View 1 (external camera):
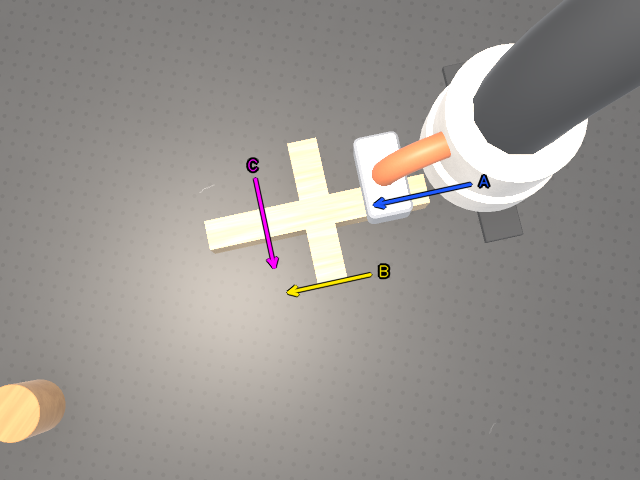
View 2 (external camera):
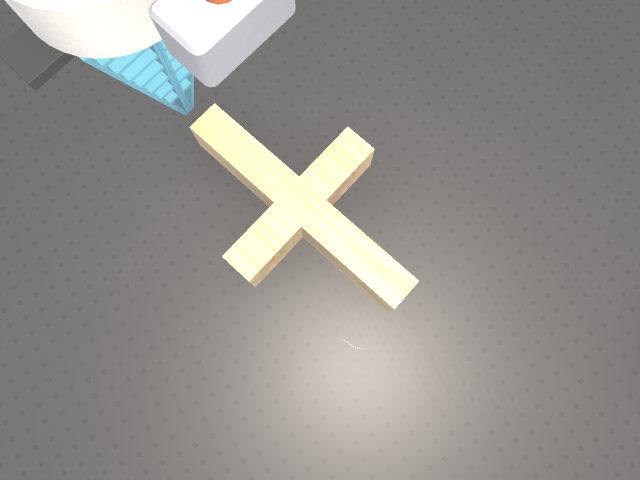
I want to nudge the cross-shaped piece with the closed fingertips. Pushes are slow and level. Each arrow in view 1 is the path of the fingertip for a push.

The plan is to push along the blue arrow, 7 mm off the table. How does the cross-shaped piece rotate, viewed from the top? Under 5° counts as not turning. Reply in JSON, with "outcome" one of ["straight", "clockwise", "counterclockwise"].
{"outcome": "straight"}
